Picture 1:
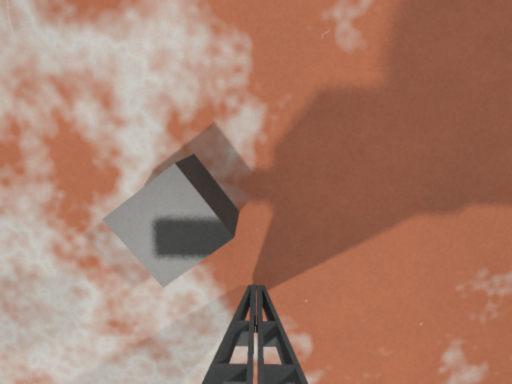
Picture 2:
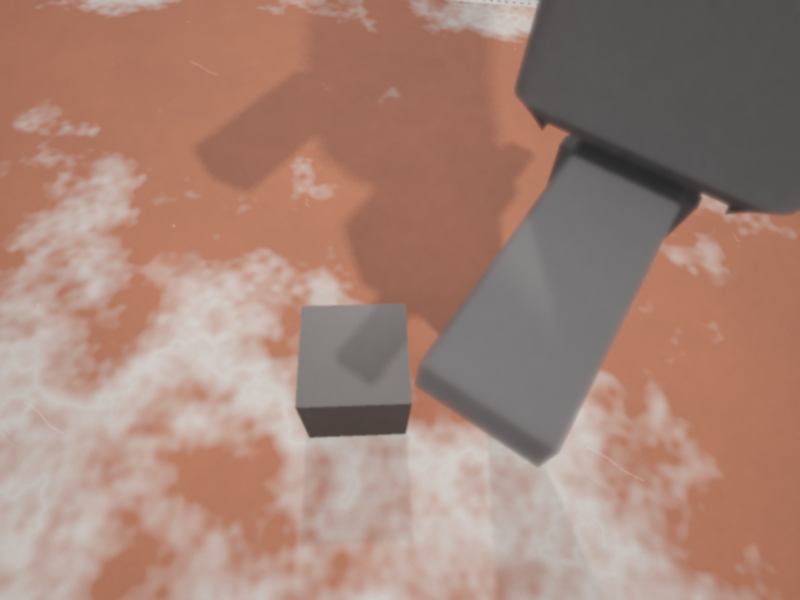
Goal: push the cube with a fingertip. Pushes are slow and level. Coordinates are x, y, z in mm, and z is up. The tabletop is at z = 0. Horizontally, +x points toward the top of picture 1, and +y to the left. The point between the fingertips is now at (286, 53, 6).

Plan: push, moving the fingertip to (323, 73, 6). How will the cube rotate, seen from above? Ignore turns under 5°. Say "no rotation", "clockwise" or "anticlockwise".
anticlockwise

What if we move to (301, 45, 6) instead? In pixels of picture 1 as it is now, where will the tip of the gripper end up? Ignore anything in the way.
(273, 264)
